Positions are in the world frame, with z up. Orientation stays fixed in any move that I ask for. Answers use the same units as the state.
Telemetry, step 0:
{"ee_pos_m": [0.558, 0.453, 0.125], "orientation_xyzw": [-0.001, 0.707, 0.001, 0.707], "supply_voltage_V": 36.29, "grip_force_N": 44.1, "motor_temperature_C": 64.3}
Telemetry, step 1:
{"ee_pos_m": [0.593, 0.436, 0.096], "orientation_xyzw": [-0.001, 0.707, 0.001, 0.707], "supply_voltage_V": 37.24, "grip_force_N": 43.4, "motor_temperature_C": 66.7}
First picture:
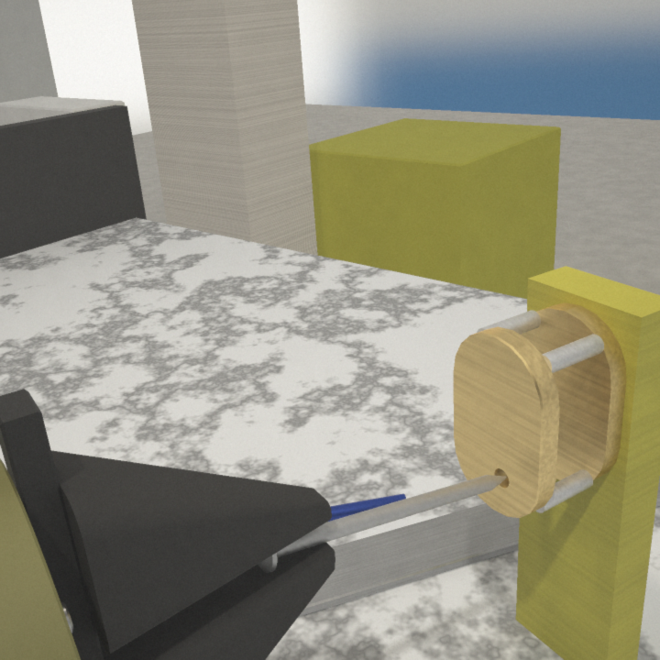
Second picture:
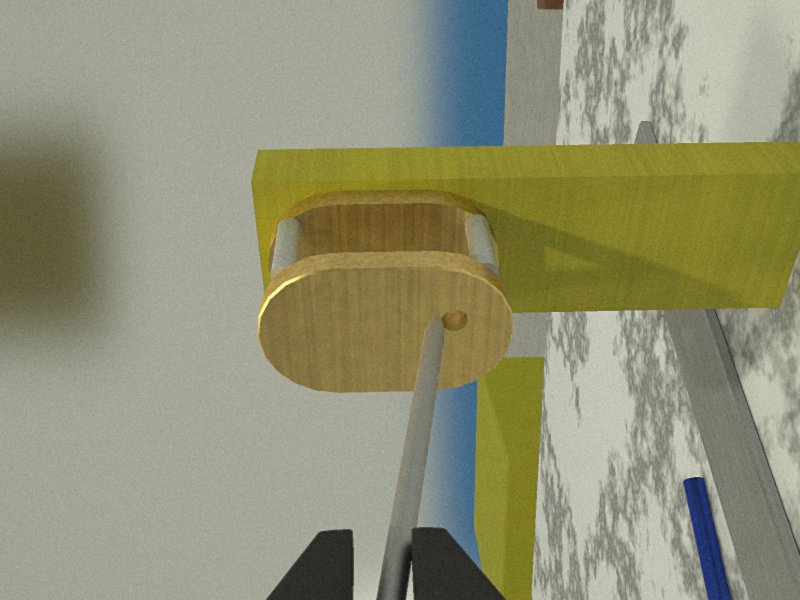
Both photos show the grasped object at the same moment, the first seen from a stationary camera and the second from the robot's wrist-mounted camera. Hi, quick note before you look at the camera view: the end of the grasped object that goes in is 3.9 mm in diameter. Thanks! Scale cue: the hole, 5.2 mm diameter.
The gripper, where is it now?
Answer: [0.593, 0.436, 0.096]
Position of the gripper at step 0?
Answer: [0.558, 0.453, 0.125]
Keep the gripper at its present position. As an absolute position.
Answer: [0.593, 0.436, 0.096]
